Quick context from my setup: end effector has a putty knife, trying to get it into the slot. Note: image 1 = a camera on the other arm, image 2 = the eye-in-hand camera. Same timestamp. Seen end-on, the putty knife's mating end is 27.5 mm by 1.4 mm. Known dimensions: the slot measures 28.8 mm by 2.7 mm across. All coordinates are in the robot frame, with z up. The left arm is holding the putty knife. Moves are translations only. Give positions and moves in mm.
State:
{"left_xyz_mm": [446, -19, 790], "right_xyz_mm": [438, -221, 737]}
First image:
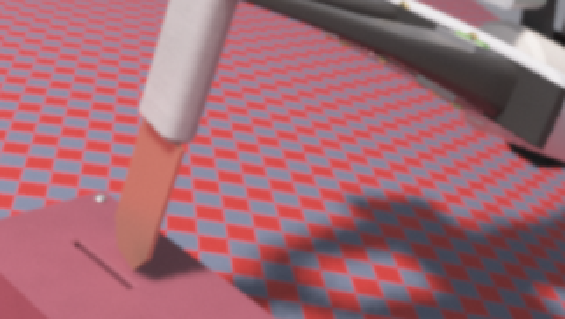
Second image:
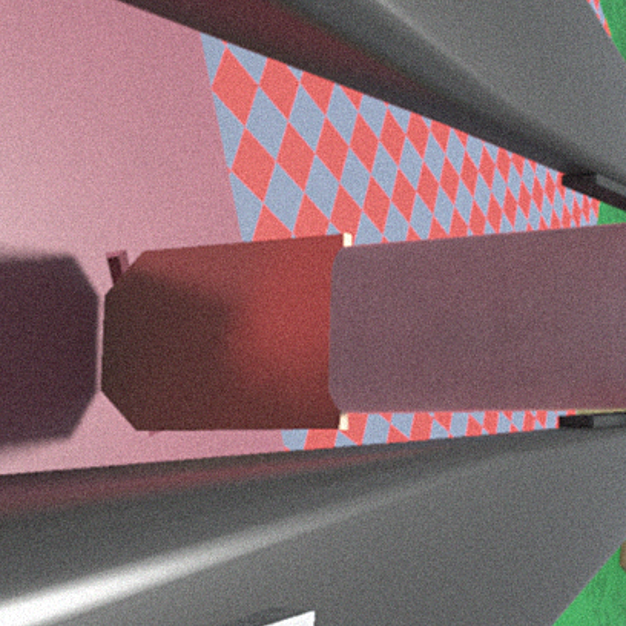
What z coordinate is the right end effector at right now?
737 mm
